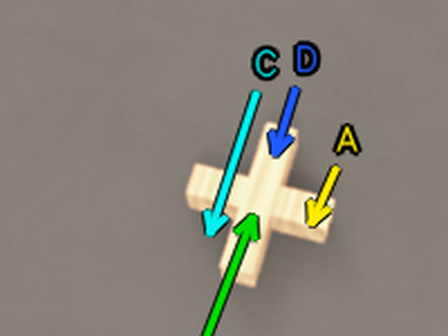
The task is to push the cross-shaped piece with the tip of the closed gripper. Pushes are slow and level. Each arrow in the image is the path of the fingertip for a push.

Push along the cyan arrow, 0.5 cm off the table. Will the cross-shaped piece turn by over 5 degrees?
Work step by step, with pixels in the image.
The push goes from (256, 93) to (210, 232).
In the image, it goes mostly down.
The center of mass is at (260, 203).
The push's line passes left of the center of mass.
Pushing down, left of the center of mass, turns it counterclockwise.
Answer: Yes
